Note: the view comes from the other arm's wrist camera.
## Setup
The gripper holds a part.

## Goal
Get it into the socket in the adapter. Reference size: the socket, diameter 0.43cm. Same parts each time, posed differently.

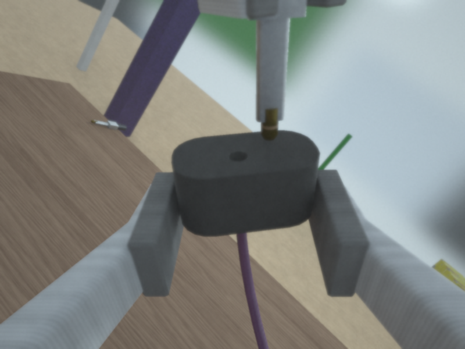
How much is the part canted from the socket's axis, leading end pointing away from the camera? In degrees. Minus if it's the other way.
0.0

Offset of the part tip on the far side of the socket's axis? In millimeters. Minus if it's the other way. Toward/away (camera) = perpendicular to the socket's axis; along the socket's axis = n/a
+5

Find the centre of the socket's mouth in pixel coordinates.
[238, 156]

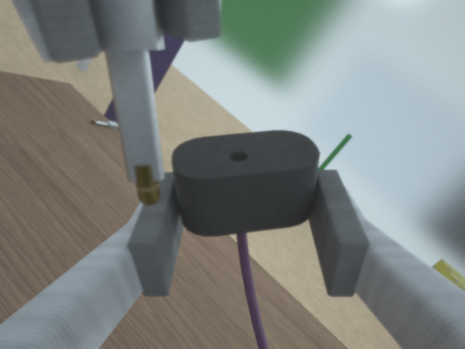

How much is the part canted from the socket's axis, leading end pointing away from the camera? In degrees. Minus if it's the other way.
-10.5

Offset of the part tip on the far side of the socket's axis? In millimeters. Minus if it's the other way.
-13

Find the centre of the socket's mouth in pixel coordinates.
[238, 156]

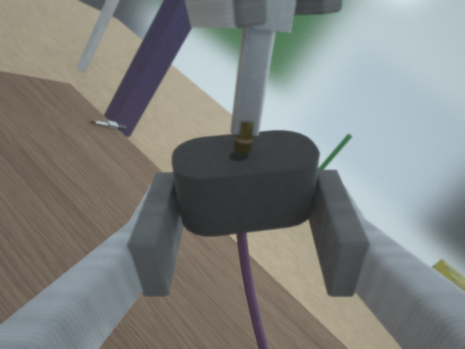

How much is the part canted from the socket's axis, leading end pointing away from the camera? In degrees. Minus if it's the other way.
-6.0

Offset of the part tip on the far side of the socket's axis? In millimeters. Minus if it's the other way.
+1

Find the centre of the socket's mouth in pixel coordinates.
[238, 156]

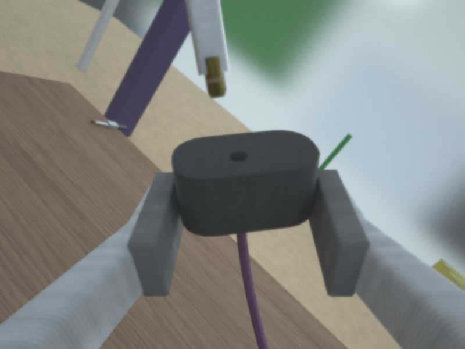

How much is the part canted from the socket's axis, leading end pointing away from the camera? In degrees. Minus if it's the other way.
-14.1

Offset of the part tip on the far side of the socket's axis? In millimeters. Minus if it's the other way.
+1

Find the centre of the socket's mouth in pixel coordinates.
[238, 156]

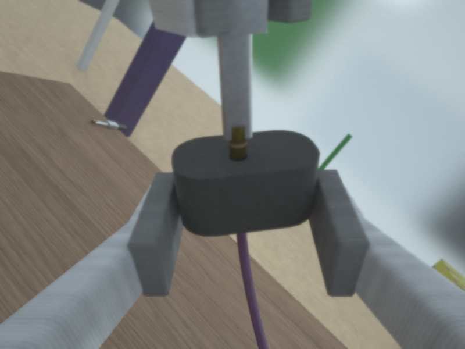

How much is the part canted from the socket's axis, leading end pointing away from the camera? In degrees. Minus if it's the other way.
0.0

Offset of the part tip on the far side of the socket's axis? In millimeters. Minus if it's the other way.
0

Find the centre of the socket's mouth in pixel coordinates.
[238, 156]

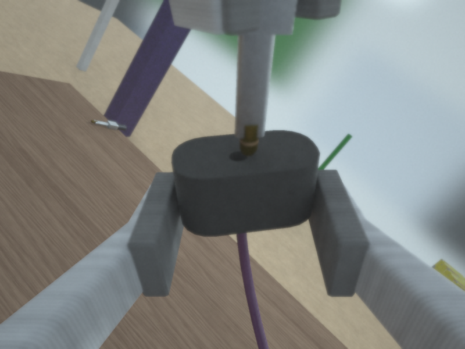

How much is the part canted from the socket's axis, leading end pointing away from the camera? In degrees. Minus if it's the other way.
+5.9

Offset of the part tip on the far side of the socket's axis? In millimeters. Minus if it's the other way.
0

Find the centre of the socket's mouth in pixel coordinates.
[238, 156]

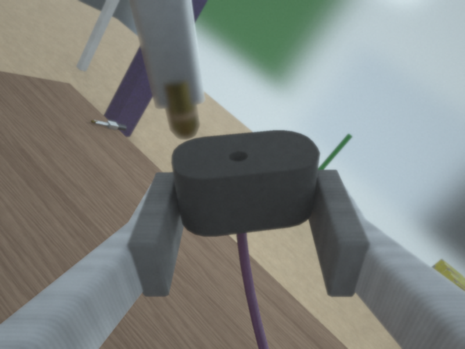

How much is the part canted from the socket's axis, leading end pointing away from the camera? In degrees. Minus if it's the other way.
+3.7

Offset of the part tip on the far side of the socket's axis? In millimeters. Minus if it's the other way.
-21

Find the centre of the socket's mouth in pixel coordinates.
[238, 156]

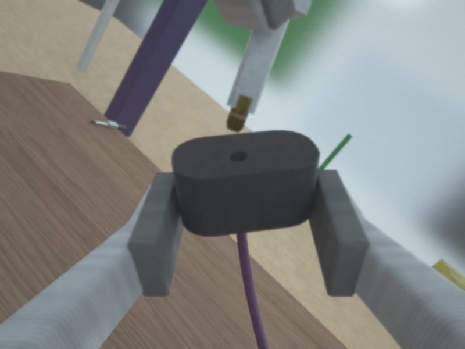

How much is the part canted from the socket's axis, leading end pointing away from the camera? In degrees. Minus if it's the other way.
-16.8

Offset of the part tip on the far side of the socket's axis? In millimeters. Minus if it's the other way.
+1

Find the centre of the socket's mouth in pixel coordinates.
[238, 156]
